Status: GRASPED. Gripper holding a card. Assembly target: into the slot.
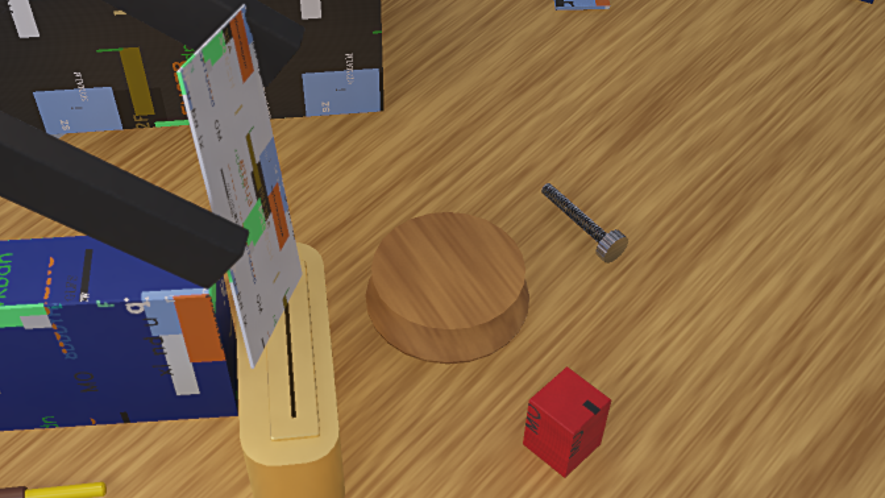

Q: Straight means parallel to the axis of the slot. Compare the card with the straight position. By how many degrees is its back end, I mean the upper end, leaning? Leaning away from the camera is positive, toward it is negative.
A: +23°
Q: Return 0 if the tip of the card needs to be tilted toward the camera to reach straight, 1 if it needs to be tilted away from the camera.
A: 1
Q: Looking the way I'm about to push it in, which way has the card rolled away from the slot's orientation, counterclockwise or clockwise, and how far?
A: Clockwise, 15°.
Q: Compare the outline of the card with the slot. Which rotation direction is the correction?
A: Counterclockwise
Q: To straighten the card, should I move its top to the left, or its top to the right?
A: Top to the right
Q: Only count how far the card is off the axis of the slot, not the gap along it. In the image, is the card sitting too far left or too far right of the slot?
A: Left
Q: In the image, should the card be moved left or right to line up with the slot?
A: Right
